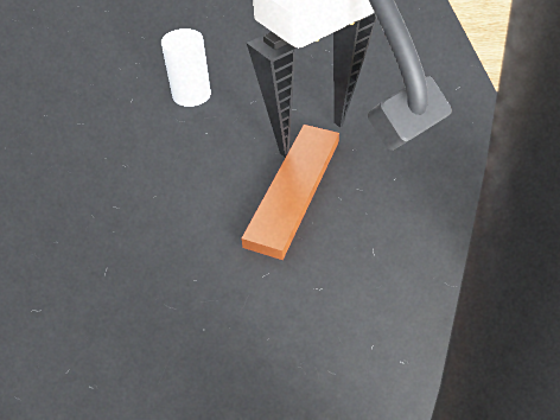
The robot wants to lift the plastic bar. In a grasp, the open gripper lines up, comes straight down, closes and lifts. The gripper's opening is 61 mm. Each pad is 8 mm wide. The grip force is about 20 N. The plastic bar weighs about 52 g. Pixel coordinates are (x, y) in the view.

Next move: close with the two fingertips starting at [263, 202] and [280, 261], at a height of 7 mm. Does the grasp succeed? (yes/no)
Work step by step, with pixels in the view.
Way in: a finger hits the plastic bar at [267, 195].
Answer: no
